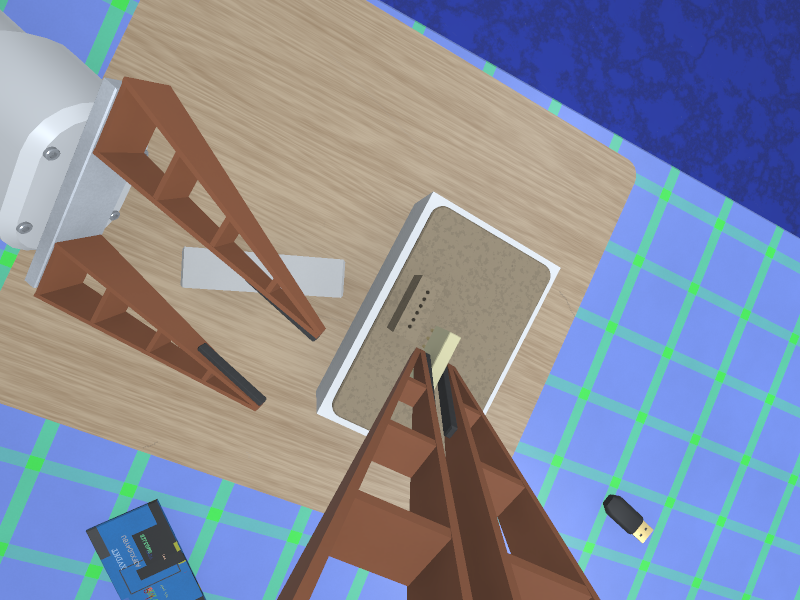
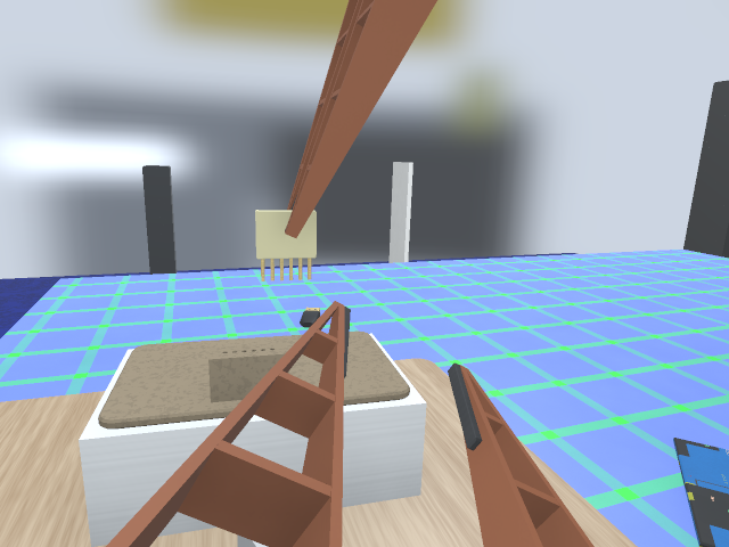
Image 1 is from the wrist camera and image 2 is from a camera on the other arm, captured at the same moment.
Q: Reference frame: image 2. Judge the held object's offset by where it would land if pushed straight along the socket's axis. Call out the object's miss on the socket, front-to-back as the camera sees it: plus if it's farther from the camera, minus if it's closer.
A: +2.7 mm
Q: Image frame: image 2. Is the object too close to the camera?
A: No.
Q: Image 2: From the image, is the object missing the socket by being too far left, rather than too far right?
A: No
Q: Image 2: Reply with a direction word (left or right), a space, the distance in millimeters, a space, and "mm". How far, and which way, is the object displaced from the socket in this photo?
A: right 14.5 mm
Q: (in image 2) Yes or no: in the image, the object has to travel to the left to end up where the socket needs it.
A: Yes
